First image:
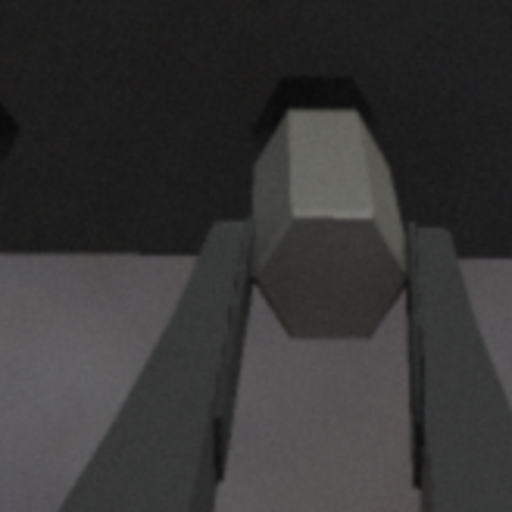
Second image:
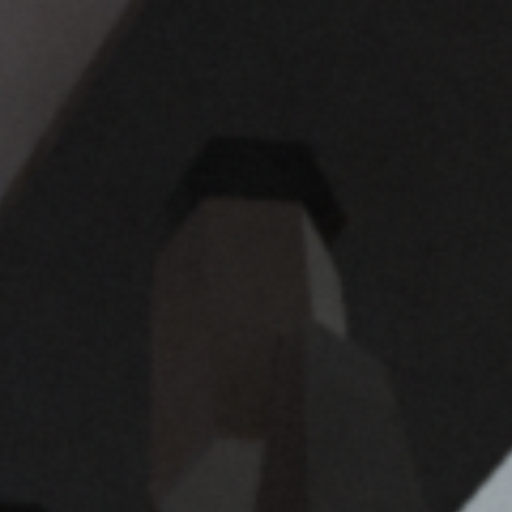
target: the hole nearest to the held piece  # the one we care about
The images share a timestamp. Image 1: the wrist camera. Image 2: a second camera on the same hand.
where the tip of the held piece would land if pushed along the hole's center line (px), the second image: [249, 222]
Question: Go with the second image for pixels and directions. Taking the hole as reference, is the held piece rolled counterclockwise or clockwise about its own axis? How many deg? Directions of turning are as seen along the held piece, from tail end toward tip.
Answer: clockwise, 1°
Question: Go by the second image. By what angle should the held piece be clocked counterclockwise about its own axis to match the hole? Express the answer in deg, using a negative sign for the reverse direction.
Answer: +1
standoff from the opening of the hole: 9.1 mm
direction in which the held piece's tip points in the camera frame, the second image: [-0.05, -0.61, 0.79]
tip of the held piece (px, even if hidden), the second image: [245, 266]
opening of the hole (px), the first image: [317, 131]
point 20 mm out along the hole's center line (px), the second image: [246, 318]
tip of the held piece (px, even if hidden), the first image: [321, 165]
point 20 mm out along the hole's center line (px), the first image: [310, 210]
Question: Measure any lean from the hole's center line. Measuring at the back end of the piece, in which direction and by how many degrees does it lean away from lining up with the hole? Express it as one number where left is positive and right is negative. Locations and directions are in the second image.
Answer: -4°
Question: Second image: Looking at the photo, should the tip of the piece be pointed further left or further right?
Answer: It should be pointed further right.
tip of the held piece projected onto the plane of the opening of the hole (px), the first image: [324, 131]
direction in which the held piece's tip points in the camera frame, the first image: [-0.05, -0.39, 0.92]
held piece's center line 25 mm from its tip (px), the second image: [257, 451]
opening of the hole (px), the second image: [254, 215]
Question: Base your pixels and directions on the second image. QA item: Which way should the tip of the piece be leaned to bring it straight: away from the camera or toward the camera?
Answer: The tip should be leaned 7° away from the camera.
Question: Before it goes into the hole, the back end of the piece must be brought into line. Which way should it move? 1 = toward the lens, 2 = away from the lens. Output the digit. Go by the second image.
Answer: 1
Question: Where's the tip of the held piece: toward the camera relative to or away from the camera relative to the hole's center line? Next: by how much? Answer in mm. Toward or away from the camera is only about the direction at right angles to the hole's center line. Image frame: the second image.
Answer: away, 0.7 mm
